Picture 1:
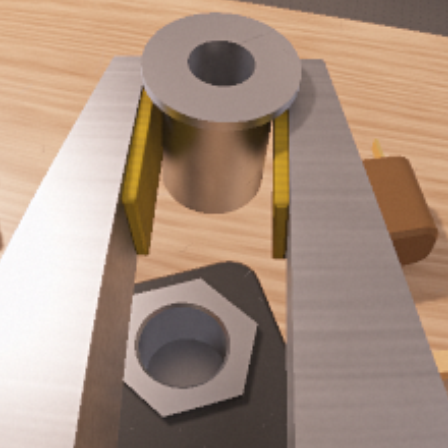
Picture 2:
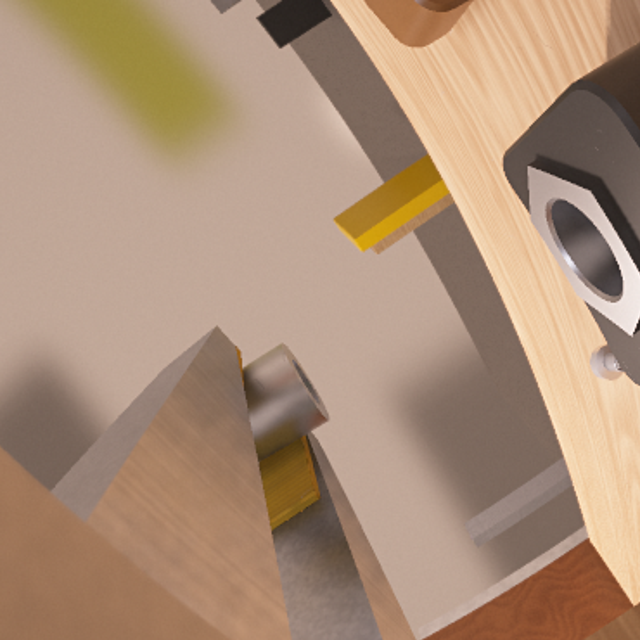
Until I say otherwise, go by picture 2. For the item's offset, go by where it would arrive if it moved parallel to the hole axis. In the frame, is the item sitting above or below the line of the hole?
Above
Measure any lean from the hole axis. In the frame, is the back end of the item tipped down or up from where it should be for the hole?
up
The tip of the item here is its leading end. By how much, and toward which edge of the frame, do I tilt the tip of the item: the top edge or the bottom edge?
3° toward the top edge
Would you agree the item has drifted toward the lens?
No
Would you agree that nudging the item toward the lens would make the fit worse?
No
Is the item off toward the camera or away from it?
away
